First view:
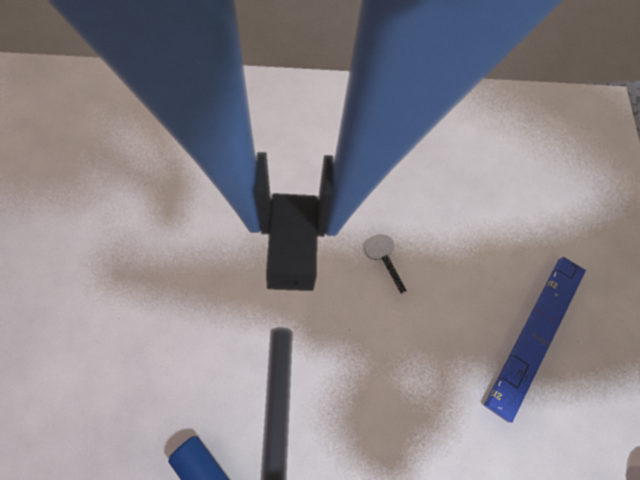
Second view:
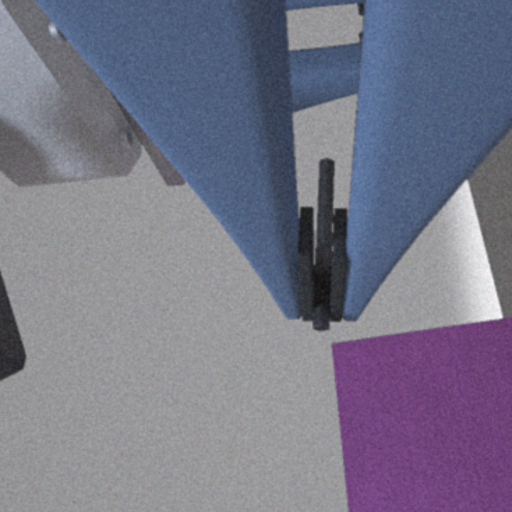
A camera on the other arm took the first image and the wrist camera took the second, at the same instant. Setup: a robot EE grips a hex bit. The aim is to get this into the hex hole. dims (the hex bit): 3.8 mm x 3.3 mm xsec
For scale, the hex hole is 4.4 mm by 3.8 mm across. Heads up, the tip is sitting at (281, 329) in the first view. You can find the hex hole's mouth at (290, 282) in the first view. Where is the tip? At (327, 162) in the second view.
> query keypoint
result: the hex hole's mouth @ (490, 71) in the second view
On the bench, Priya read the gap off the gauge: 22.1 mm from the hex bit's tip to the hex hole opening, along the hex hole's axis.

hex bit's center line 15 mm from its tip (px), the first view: (276, 424)
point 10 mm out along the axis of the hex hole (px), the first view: (289, 319)
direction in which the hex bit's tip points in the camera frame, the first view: [0.02, -0.88, 0.47]
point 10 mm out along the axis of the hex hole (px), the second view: (493, 107)
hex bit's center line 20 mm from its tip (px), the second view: (324, 245)
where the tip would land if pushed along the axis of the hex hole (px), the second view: (329, 80)
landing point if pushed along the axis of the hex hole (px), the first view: (287, 217)

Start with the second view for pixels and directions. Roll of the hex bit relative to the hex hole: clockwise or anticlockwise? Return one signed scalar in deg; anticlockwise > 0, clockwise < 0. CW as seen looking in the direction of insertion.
-5

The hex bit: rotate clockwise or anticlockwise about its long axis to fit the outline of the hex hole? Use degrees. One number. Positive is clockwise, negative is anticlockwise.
-5

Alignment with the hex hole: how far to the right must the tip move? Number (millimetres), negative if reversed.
35.8

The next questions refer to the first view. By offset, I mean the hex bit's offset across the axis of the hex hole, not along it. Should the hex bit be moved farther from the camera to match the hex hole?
Yes

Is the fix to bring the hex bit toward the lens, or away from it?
Away from the lens, 35.8 mm.
